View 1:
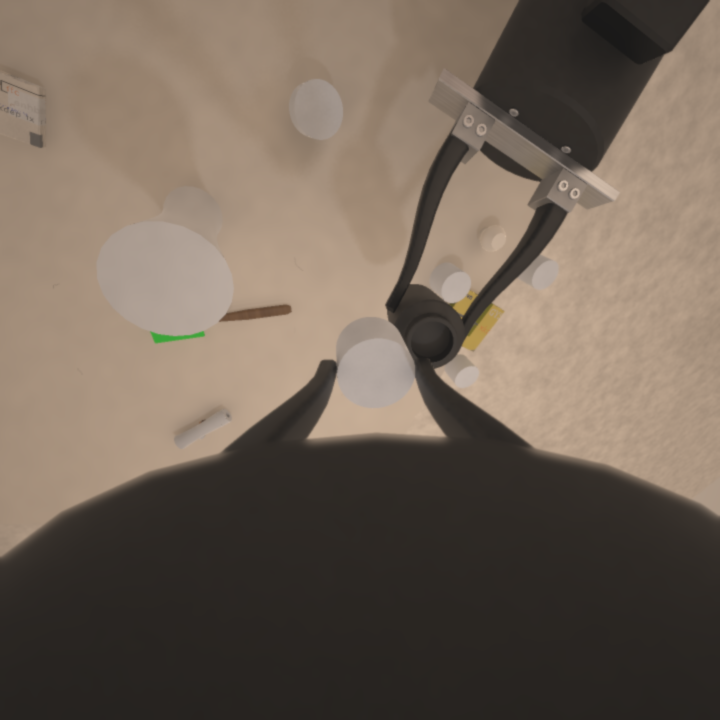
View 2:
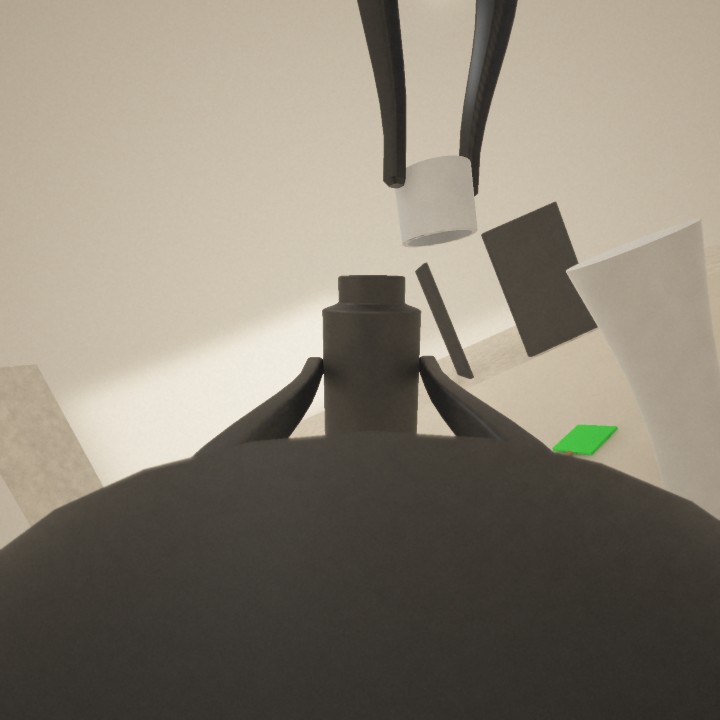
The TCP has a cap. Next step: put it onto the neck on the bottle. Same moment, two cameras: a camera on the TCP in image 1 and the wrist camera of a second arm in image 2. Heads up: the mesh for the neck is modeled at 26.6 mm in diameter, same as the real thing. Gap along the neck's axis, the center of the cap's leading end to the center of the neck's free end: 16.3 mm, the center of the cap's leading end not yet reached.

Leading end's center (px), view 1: [369, 348]
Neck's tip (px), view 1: [432, 342]
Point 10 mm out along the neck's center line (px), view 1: [435, 347]
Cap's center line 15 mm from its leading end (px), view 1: [373, 362]
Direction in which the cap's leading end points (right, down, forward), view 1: [-0.11, -0.44, 0.89]
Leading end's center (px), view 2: [439, 238]
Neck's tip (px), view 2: [371, 276]
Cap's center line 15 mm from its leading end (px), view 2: [434, 201]
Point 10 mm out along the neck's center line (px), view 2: [372, 249]
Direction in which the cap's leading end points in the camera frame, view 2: [0.15, 0.98, 0.15]
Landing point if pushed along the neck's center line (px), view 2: [437, 278]
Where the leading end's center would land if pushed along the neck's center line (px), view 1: [370, 339]
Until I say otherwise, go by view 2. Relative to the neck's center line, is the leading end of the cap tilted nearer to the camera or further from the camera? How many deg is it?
2 degrees nearer
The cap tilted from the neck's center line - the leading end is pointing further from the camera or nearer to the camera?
Nearer
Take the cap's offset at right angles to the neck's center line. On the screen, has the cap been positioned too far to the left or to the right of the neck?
It has been positioned too far to the right.
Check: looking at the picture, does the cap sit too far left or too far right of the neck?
Too far right
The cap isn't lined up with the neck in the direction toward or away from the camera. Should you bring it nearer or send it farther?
Nearer
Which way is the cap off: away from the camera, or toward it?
away
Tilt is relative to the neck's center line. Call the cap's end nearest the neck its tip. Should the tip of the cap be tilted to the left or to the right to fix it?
The tip should be tilted to the left.
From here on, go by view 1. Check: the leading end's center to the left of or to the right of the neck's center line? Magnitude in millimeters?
30.0 mm left
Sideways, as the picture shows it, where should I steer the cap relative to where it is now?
Further right
